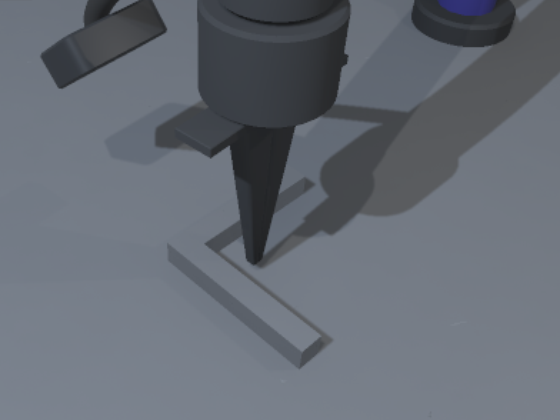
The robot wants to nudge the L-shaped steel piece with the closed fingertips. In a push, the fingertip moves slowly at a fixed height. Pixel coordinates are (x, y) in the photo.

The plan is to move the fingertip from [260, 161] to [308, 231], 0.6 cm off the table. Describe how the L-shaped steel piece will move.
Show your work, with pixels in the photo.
In the photo, it goes mostly down.
The center of mass is at [243, 254].
The push's line passes right of the center of mass.
Pushing down, right of the center of mass, turns it clockwise.
Answer: It slides, and turns clockwise by about 35° (seen from above).
